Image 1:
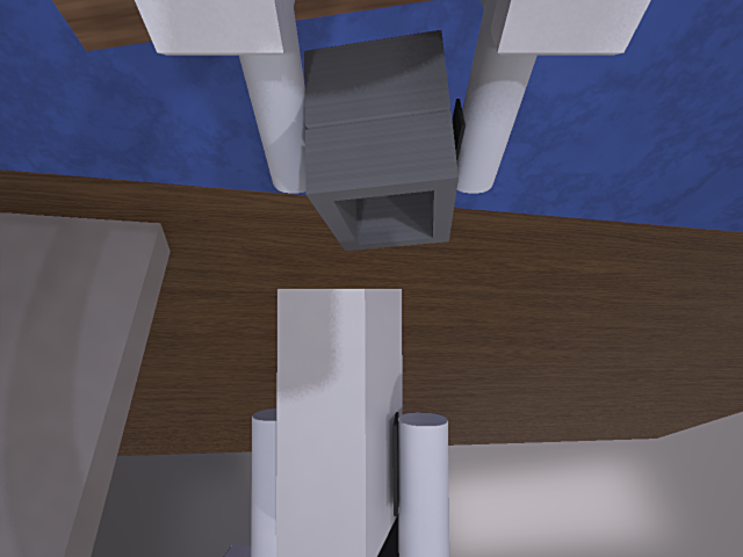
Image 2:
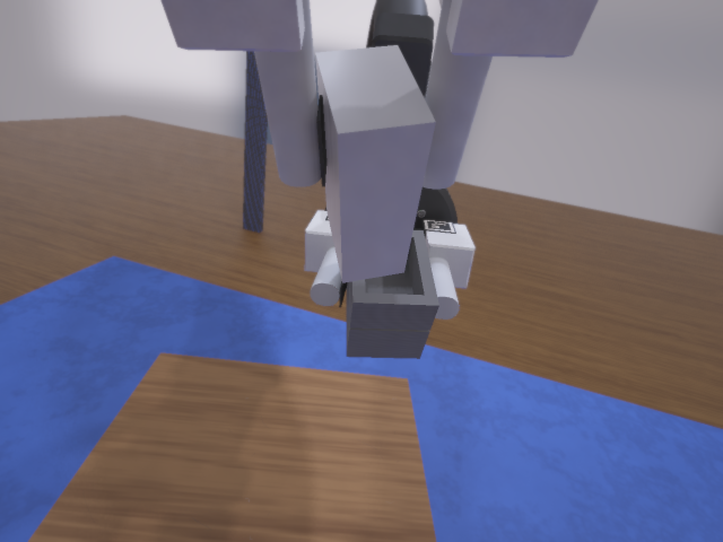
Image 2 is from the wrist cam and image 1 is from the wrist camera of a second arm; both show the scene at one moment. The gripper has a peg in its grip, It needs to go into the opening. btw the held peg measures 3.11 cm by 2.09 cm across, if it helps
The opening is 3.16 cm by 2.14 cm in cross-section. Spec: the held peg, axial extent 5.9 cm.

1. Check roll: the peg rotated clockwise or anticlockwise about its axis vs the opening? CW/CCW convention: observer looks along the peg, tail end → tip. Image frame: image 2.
anticlockwise

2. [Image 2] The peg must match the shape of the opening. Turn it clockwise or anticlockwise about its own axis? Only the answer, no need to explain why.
clockwise

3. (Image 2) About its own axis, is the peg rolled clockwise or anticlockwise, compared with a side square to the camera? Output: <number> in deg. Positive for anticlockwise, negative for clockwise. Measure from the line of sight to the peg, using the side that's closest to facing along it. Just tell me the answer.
14

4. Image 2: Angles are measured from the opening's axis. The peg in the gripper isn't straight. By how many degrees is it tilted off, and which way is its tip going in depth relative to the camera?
12°, tip away from the camera

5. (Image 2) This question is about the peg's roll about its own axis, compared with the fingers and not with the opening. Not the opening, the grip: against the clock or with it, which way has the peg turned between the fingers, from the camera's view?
against

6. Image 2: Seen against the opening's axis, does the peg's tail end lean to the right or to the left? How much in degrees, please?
left, 2°

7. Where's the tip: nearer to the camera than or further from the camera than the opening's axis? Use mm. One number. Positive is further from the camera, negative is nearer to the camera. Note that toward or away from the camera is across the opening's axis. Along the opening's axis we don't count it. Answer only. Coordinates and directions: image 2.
-6.9

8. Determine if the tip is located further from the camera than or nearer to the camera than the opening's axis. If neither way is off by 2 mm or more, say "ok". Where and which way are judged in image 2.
nearer

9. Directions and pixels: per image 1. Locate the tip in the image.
[346, 288]

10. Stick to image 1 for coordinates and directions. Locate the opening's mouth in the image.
[389, 222]

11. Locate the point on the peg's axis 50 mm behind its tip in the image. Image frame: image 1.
[346, 490]

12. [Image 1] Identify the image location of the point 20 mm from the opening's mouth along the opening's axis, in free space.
[395, 301]

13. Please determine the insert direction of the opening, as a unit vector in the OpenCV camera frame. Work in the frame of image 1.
[-0.05, -0.97, 0.25]

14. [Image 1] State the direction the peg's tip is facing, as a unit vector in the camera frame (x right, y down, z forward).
[0.00, -1.00, 0.05]

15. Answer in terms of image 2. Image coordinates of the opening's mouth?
[391, 262]

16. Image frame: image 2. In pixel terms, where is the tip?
[363, 240]

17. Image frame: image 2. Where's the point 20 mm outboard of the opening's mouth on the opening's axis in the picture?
[399, 222]

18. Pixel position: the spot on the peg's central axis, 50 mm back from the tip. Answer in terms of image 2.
[369, 118]

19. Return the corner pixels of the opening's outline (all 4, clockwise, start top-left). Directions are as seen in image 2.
[362, 234], [413, 237], [424, 295], [365, 292]

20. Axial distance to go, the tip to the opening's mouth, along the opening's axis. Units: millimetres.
15.0 mm

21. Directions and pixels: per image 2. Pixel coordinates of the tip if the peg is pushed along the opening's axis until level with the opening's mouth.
[359, 270]

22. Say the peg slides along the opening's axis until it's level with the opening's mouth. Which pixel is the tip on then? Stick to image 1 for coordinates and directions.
[344, 233]
